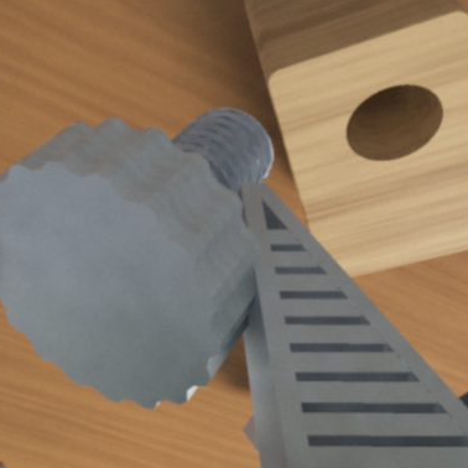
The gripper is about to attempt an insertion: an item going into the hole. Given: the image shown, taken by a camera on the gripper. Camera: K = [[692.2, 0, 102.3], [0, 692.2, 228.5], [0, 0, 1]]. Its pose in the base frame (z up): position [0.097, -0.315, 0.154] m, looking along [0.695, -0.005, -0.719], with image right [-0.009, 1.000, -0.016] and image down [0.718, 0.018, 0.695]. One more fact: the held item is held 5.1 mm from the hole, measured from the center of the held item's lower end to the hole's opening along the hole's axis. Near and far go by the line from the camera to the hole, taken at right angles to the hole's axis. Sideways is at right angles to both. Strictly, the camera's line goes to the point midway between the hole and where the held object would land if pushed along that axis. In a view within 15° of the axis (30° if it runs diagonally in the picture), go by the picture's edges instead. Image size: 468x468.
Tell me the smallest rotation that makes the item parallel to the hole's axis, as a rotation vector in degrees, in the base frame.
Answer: [-33, 6, 0]

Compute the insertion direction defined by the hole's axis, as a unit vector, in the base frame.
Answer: [0.00, 0.00, -1.00]
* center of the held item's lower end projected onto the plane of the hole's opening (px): [229, 133]
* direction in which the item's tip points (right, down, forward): [0.55, -0.50, 0.67]

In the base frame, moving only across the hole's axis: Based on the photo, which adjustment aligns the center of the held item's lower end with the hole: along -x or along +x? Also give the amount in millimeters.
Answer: 3 mm -x

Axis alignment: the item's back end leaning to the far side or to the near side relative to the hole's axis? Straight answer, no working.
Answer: near side

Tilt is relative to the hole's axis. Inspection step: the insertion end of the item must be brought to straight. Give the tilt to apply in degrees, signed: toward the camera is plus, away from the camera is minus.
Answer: 21°

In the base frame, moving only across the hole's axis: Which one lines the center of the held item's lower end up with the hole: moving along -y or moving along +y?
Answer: +y
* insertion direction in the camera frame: [0.02, -0.70, 0.72]
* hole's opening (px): [393, 124]
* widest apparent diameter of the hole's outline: 102 px
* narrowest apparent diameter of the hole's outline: 70 px
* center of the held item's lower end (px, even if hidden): [232, 147]

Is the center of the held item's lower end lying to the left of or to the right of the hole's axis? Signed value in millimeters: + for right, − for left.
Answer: -33

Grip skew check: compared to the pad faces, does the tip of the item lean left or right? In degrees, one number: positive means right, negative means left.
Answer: 32
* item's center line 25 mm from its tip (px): [176, 202]
